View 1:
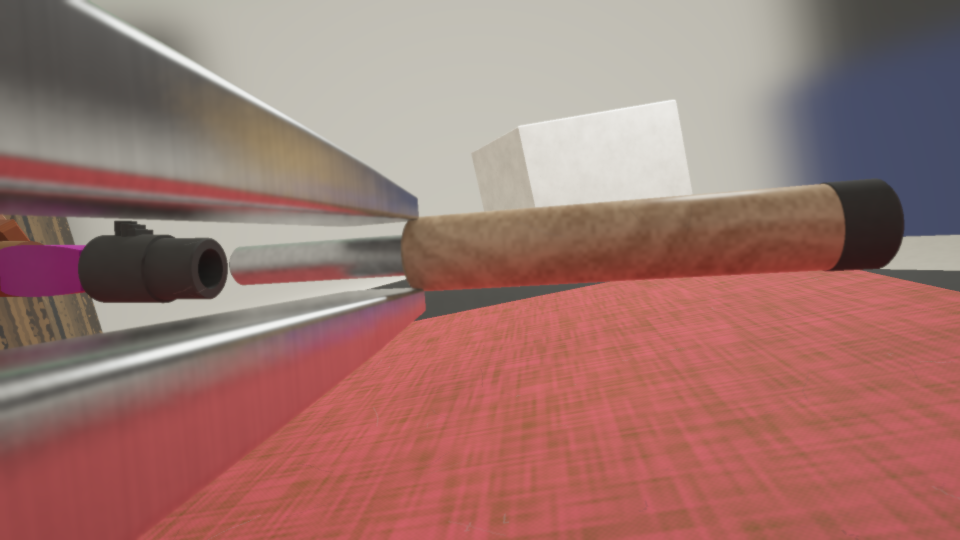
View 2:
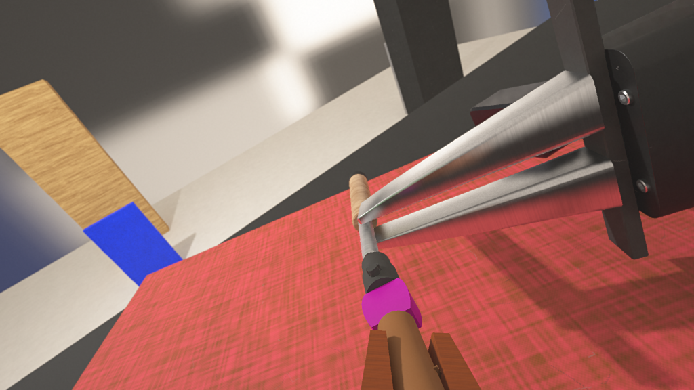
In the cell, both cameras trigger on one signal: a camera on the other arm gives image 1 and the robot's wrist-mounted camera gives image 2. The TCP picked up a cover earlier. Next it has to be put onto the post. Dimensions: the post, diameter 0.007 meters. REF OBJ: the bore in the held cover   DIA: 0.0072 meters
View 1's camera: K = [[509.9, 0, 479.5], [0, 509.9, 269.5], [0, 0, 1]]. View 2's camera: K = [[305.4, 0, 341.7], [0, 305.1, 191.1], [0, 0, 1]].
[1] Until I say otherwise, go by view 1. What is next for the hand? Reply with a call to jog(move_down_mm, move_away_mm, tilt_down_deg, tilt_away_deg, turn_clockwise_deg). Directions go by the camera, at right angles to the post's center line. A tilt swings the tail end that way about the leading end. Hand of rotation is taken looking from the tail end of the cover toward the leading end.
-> jog(-0.1, 1.3, 3, 5, 0)
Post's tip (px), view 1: [239, 266]
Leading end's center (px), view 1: [210, 268]
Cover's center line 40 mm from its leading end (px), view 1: [8, 269]
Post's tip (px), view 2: [371, 258]
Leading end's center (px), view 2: [375, 264]
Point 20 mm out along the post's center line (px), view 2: [376, 291]
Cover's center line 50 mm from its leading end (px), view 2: [411, 372]
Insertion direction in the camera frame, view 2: [0.00, -0.35, 0.94]
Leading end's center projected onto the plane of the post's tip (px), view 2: [374, 257]
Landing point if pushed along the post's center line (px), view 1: [235, 267]
